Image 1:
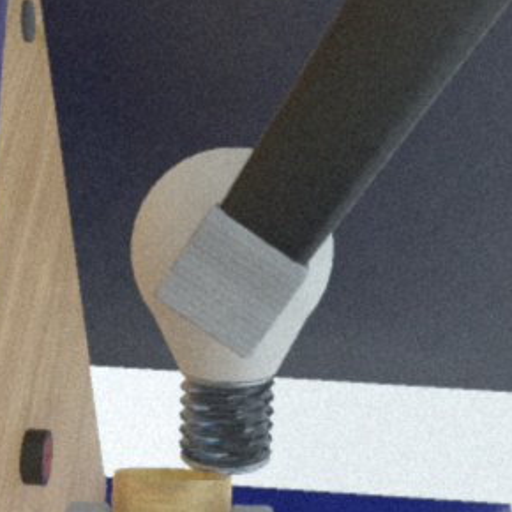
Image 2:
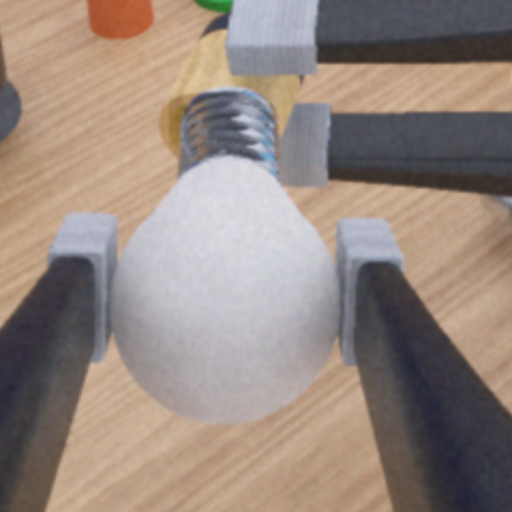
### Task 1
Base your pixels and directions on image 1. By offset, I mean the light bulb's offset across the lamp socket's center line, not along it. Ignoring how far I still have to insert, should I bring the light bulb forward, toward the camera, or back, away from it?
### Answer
I should bring it back.

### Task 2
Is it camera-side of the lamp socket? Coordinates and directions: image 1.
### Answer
Yes.

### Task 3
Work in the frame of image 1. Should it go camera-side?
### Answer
No.

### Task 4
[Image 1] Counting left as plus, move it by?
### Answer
9 mm

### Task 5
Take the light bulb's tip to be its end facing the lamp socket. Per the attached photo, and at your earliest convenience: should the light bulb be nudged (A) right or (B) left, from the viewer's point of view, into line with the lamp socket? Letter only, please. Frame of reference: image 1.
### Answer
B

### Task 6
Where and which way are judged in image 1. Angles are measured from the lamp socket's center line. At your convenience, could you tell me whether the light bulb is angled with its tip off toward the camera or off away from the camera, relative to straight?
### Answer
Away

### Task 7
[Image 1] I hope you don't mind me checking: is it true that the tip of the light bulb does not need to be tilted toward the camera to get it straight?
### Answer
No

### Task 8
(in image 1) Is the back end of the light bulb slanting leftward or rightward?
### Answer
It slants leftward.

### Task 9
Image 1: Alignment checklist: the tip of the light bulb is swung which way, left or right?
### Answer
right

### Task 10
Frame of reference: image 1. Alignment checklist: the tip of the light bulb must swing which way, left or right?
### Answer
left
